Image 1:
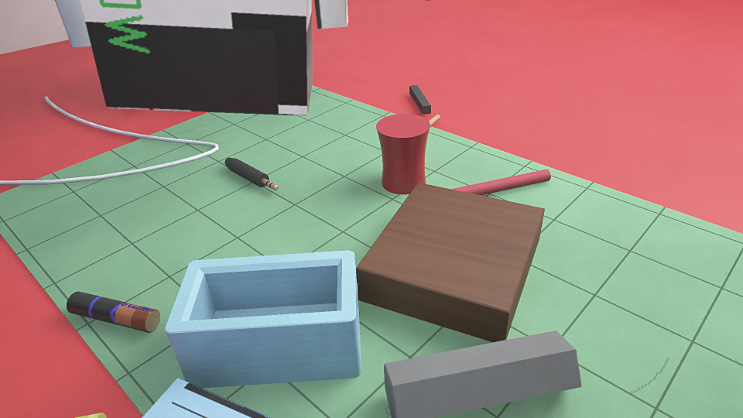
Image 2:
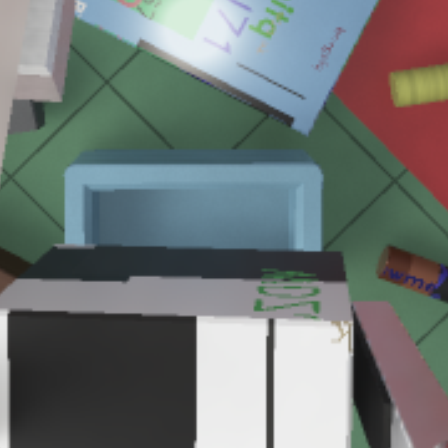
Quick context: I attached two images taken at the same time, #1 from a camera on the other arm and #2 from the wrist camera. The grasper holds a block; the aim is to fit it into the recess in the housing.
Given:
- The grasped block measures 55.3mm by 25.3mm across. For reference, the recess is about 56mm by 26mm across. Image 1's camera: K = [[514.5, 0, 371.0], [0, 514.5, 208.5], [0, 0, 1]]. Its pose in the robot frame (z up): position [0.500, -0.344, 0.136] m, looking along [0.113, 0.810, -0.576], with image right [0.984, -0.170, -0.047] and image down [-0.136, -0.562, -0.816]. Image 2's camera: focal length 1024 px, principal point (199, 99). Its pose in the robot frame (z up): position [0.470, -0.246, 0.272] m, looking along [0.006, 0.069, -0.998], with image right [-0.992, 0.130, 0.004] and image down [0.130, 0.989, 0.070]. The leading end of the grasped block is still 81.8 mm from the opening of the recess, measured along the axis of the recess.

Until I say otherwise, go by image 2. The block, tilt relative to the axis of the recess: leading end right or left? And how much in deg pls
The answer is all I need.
right, 6°
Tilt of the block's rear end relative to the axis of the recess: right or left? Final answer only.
left
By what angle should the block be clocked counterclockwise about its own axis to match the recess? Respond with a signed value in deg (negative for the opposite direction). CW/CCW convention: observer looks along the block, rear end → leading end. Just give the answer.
0
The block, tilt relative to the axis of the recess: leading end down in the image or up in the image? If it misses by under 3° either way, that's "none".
none
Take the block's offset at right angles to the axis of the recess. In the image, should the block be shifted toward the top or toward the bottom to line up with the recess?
Toward the bottom
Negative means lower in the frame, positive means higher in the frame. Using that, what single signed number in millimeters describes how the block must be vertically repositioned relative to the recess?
-2 mm
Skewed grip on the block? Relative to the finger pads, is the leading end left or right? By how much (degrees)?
right, 7°
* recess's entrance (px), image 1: (266, 287)
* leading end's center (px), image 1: (217, 95)
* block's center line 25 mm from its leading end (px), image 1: (207, 9)
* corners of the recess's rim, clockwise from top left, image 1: (202, 270), (337, 261), (336, 307), (187, 317)
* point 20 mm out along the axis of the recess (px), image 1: (257, 248)
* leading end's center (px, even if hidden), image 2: (196, 311)
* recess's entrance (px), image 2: (193, 237)
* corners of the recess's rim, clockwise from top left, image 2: (90, 191), (296, 190), (295, 284), (91, 285)
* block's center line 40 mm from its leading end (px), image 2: (169, 384)
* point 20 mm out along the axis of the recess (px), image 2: (193, 253)
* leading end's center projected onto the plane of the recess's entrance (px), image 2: (196, 228)
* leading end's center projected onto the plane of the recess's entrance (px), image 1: (263, 292)
